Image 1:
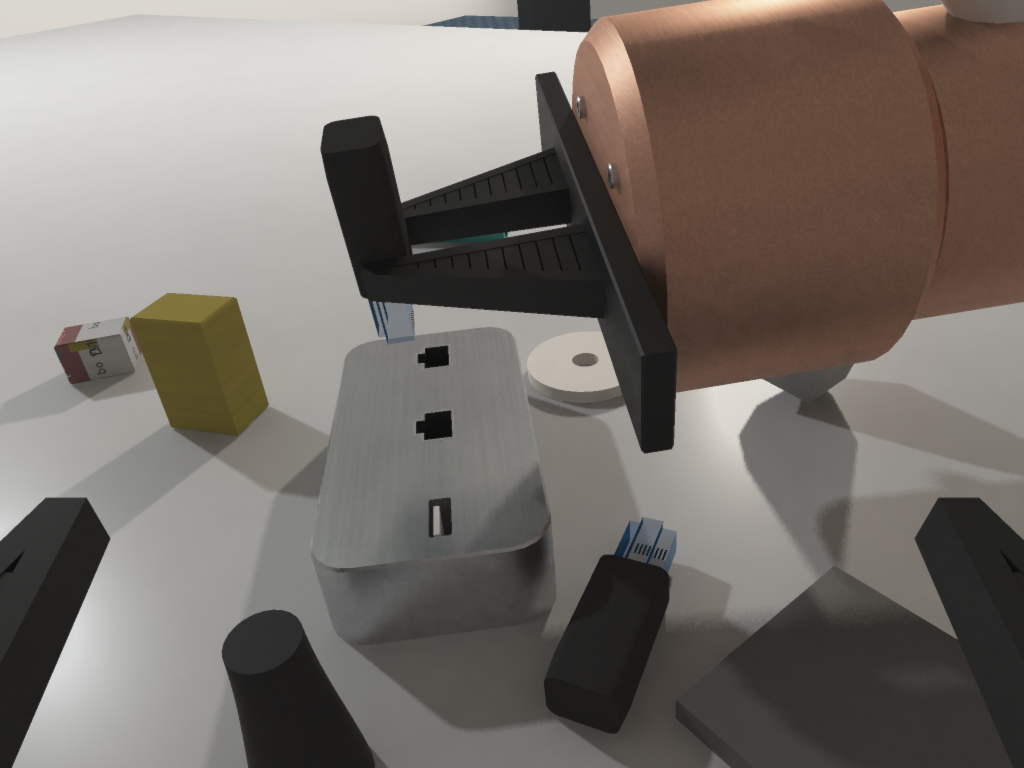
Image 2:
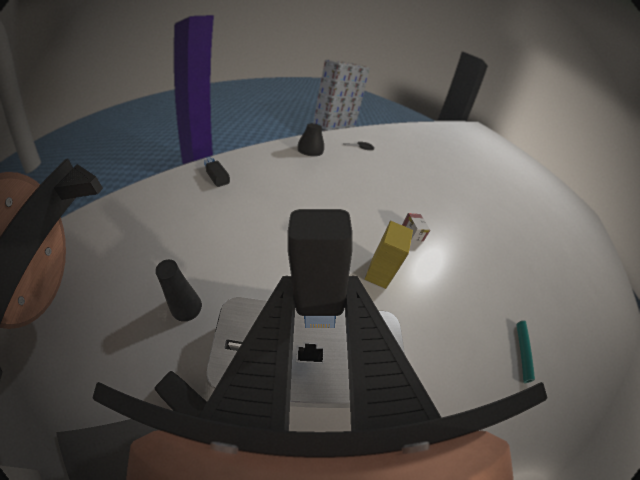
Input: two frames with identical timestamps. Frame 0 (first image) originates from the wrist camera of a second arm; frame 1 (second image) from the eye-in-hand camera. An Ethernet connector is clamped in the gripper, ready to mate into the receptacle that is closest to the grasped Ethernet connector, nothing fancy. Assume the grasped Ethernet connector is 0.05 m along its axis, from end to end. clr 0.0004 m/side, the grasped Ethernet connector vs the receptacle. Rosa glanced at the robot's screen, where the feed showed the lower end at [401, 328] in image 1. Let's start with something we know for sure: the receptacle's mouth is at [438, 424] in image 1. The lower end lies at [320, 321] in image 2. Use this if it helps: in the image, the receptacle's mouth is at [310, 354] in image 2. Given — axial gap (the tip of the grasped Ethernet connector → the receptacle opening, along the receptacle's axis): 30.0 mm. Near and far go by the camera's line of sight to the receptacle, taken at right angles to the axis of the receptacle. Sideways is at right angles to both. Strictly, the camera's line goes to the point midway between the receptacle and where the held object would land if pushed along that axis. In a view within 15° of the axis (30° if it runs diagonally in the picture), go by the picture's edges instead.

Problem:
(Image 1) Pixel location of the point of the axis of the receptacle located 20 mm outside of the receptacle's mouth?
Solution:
[427, 360]
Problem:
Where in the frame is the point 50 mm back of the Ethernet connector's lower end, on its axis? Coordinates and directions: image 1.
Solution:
[351, 135]
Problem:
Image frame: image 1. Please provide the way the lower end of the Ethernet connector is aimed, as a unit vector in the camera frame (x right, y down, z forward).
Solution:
[0.11, 0.74, 0.66]
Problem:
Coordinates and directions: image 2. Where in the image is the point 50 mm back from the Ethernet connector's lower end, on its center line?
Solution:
[320, 224]
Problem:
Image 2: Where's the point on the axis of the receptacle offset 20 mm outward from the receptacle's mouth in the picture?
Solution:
[316, 341]
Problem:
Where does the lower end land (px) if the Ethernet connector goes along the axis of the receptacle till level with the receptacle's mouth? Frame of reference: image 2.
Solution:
[310, 345]
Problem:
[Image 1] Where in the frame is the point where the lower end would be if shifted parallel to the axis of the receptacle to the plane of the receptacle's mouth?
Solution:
[419, 427]
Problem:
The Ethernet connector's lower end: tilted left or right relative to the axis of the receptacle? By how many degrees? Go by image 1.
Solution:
Right, 3 degrees
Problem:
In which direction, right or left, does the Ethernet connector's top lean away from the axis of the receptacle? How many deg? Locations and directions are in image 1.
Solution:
Left, 3 degrees
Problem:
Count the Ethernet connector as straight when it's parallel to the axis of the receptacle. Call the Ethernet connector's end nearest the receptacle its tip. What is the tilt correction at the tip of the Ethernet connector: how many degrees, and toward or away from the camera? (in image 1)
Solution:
9° toward the camera
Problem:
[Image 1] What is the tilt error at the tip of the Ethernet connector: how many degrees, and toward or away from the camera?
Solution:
9° away from the camera
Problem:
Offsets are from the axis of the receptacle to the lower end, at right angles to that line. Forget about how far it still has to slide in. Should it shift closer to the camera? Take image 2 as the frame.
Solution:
Yes
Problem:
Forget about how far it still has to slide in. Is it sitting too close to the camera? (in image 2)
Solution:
No
